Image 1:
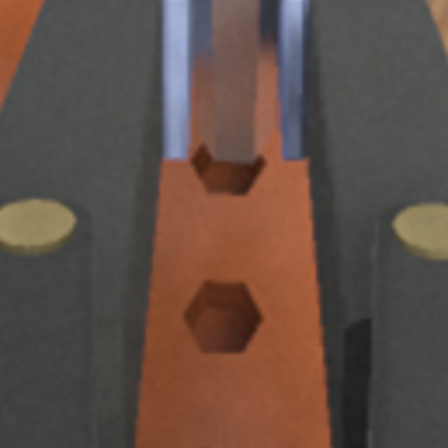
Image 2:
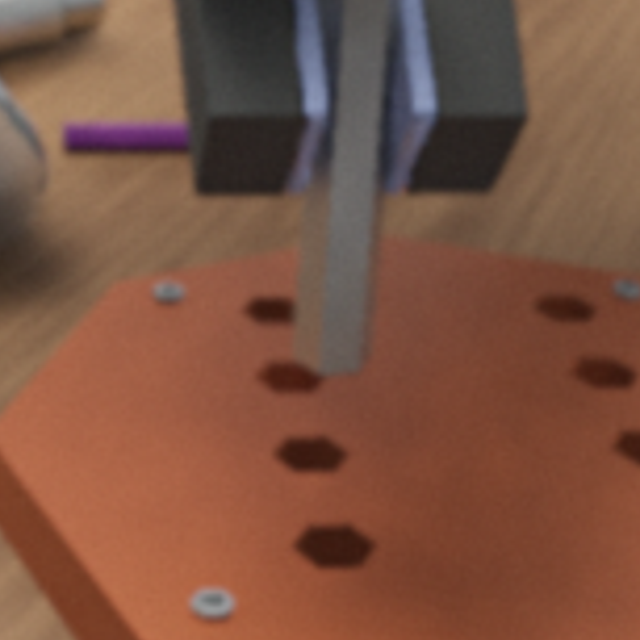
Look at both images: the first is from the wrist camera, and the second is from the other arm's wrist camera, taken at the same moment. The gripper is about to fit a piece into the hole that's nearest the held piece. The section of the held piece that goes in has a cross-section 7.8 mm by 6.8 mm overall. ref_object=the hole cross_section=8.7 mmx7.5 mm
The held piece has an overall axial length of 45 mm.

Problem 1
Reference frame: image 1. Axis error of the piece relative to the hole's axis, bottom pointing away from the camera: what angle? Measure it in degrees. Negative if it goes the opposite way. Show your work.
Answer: Bottom at (234, 131)
20 mm back along its center line: (235, 40)
If it were straight, that would be at (235, 40)
The difference has a component of 0.0 px towards the camera
At about 10.07 px/mm, that's 0.0 / 10.07 = 0.0 mm
Its upper end leans asin(0.0 / 20) = 0° that way
So: 0
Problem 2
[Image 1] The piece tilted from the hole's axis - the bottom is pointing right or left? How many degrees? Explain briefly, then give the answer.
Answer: Bottom at (234, 131)
20 mm back along its center line: (235, 40)
If it were straight, that would be at (235, 40)
The difference has a component of 0.0 px left
At about 11.02 px/mm, that's 0.0 / 11.02 = 0.0 mm
Its upper end leans asin(0.0 / 20) = 0° that way
So: 0°
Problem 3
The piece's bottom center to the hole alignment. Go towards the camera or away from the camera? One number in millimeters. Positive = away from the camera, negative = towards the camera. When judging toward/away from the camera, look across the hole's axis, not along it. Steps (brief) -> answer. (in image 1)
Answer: Image 1: bottom at (234, 131), hole at (228, 162)
Image 2: bottom at (332, 360), hole at (334, 545)
Let g be the gap along the axis, d the offset away from image 1's camera, and s the offset to the right in image 1
s ≈ 0.7 mm
In image 1 it looks 3.0 mm out along the axis: 0.38 g + 0.92 d = 3.0
In image 2 it looks 17.6 mm out along the axis: 0.82 g - 0.55 d - 0.13 s = 17.6
Solving: g = 18.6 mm, d = -4.4 mm
So: 4.4
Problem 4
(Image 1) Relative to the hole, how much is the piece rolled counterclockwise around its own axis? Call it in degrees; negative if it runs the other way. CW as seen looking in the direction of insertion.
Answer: 1
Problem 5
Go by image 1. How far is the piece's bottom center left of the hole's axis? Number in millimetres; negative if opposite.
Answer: -0.7
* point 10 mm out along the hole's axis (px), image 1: (228, 125)
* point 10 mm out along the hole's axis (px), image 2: (341, 459)
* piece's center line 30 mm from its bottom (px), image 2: (354, 66)
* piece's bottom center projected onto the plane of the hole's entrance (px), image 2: (320, 521)
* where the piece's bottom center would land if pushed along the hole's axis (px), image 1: (234, 200)
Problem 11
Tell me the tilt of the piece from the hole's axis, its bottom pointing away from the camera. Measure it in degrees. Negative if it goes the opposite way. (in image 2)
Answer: 0
